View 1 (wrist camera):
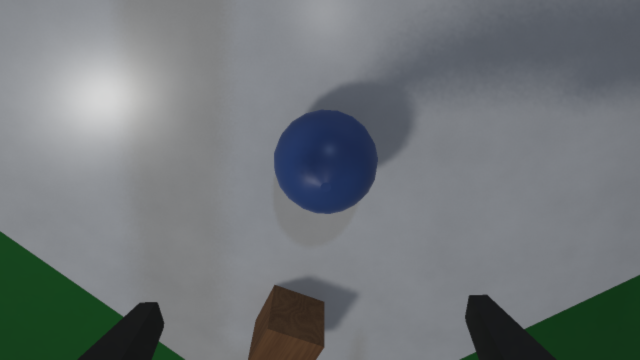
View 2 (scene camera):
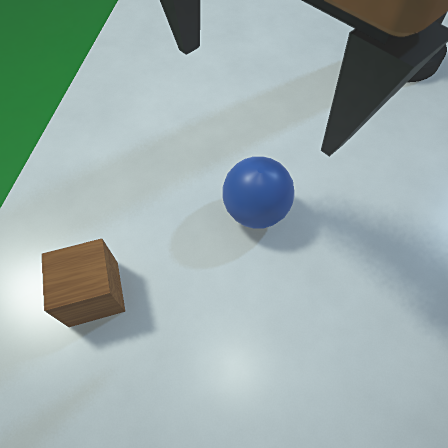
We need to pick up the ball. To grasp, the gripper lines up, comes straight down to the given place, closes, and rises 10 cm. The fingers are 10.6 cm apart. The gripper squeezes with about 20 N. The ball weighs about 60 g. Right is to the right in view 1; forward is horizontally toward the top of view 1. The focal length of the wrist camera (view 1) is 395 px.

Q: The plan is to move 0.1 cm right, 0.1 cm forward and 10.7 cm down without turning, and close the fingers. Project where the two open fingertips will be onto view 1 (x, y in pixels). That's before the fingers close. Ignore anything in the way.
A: [230, 171] and [411, 166]

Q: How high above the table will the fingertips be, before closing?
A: 2.2 cm

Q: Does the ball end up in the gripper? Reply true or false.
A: true
